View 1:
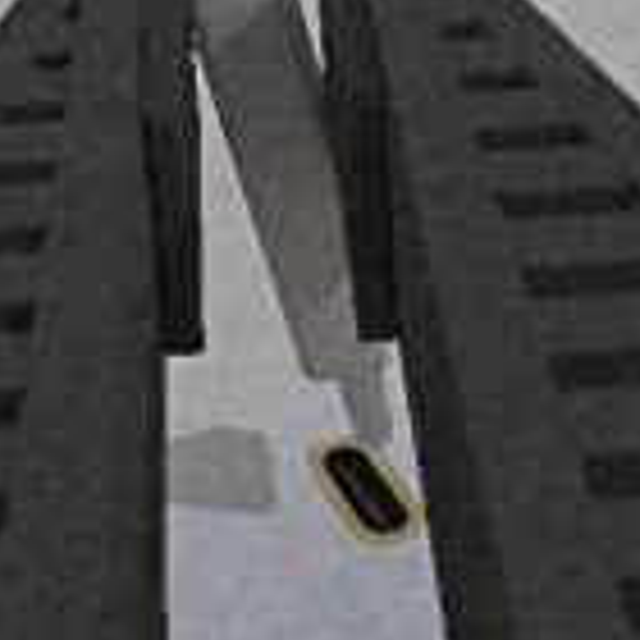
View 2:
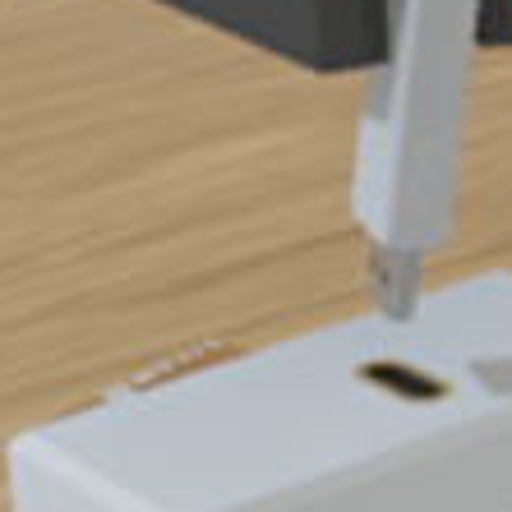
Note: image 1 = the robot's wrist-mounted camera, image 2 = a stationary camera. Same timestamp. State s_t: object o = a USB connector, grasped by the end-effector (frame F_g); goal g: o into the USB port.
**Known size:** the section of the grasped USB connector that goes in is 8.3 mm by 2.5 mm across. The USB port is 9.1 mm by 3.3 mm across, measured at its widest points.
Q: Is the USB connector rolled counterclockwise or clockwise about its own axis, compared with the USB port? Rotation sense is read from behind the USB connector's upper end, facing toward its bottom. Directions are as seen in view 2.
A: Clockwise
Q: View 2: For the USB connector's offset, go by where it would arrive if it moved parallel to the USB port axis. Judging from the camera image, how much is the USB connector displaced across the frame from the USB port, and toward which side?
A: 1 mm toward the left
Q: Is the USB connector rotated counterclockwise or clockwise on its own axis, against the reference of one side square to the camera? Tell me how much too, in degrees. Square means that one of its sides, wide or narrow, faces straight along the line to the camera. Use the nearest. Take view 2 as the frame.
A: 17.4 deg counterclockwise
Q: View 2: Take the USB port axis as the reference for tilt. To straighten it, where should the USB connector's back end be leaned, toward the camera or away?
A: It should be leaned toward the camera.
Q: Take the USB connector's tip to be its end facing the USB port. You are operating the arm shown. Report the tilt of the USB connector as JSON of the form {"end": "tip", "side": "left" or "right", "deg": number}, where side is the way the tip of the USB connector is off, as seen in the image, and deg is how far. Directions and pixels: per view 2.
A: {"end": "tip", "side": "left", "deg": 10.3}
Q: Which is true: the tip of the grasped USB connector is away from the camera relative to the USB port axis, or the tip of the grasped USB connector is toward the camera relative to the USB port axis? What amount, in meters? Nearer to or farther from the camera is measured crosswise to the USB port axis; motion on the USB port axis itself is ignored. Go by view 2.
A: 0.000 m
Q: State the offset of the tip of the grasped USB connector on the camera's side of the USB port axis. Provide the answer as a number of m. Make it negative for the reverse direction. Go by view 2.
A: 0.000
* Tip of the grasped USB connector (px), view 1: (370, 405)
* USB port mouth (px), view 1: (364, 489)
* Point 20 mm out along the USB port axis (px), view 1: (346, 228)
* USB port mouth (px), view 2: (403, 381)
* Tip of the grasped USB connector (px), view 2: (388, 308)
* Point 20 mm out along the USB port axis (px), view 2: (389, 163)
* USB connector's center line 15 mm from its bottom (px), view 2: (409, 139)
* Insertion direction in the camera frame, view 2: [0.05, 0.94, 0.34]
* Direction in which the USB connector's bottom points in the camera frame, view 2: [-0.12, 0.96, 0.23]
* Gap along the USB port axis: 0.007 m
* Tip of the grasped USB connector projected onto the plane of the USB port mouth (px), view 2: (393, 381)
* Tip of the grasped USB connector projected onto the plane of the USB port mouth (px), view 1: (376, 491)
